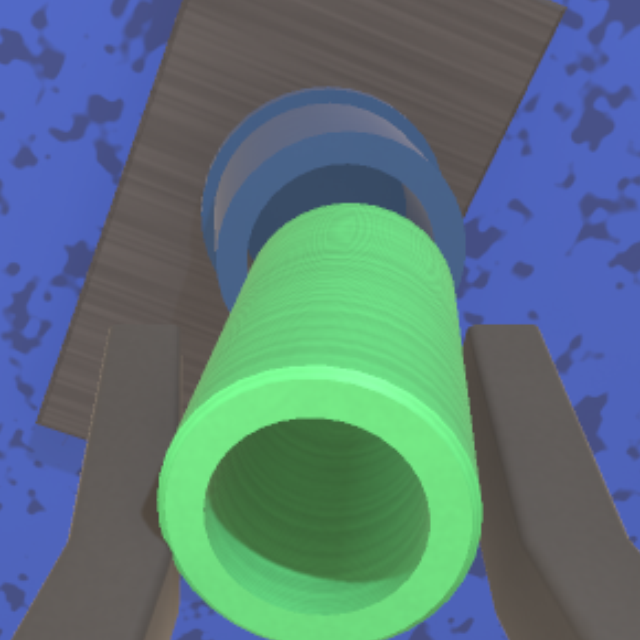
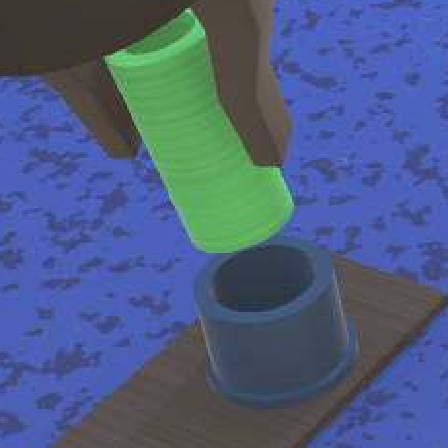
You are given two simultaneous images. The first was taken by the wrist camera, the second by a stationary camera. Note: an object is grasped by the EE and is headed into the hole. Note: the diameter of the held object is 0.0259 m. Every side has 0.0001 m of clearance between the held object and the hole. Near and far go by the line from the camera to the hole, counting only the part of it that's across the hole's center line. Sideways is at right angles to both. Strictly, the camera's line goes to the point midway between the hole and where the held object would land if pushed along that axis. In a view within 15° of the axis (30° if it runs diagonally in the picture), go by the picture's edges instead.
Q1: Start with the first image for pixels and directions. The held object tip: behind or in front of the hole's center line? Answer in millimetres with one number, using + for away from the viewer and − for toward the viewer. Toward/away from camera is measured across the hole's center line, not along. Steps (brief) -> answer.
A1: The first image: leading end at (348, 306), hole at (340, 258)
The second image: leading end at (242, 220), hole at (262, 278)
Let g be the gap along the axis, d the offset away from the first image's camera, and s the offset to the right in the first image
s ≈ -1.4 mm
In the first image it looks 5.9 mm out along the axis: 0.31 g + 0.95 d + 0.01 s = 5.9
In the second image it looks 14.7 mm out along the axis: 0.8 g - 0.6 d - 0.04 s = 14.7
Solving: g = 18.5 mm, d = 0.2 mm
So: +0.2
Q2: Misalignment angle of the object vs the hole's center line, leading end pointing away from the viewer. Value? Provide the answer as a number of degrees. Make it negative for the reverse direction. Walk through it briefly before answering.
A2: Leading end at (348, 306)
50 mm back along its center line: (318, 500)
If it were straight, that would be at (425, 507)
The difference has a component of 40.1 px toward the viewer
At about 10.57 px/mm, that's 40.1 / 10.57 = 3.8 mm
Its tail end leans asin(3.8 / 50) = 4° that way, so its leading end points away from the viewer
So: +4
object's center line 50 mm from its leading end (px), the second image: (162, 45)
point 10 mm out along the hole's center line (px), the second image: (255, 246)
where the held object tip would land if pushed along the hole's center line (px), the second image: (257, 279)
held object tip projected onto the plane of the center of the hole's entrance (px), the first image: (331, 263)
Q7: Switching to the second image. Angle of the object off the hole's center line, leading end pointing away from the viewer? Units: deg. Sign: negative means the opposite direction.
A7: -5
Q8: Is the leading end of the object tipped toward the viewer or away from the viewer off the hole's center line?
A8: toward
